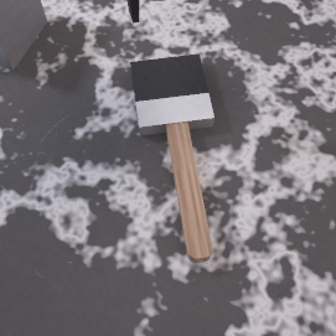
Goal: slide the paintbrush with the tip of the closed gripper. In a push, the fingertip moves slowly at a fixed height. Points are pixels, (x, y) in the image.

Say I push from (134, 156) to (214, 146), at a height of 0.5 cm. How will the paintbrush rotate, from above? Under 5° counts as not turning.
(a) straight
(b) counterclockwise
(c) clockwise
b
